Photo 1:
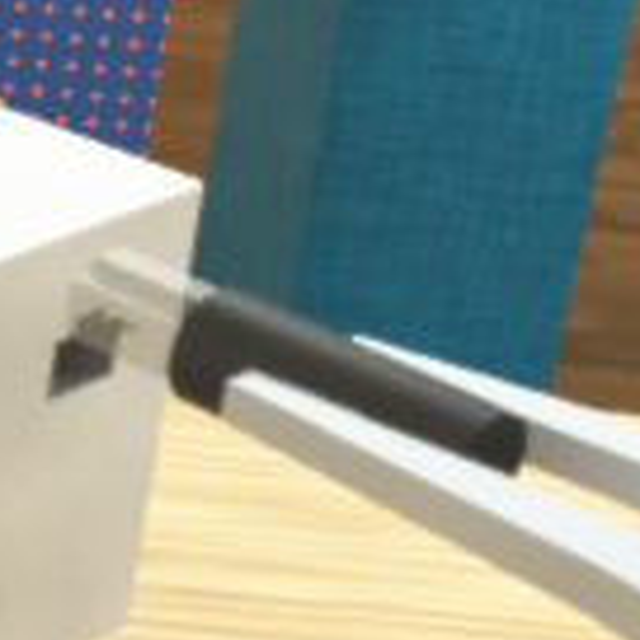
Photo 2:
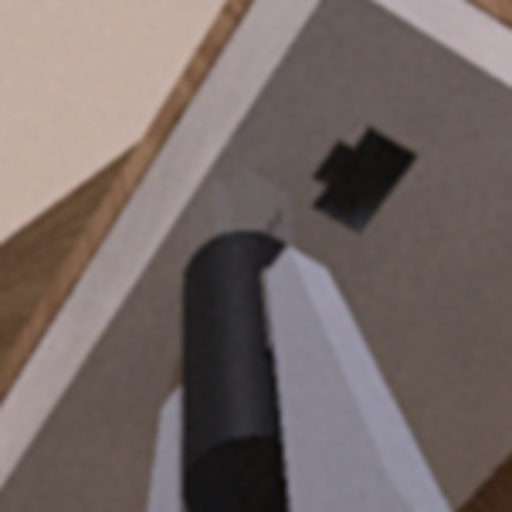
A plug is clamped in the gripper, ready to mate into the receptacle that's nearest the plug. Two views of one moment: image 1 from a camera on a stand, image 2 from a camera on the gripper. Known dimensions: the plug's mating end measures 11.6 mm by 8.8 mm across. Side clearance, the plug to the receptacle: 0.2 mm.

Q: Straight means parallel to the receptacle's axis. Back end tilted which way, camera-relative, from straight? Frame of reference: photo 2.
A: Away from the camera.

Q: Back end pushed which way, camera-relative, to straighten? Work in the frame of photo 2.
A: Toward the camera.

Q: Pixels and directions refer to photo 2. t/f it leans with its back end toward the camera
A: false

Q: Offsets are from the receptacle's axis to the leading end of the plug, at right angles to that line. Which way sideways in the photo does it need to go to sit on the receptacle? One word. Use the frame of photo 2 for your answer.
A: right
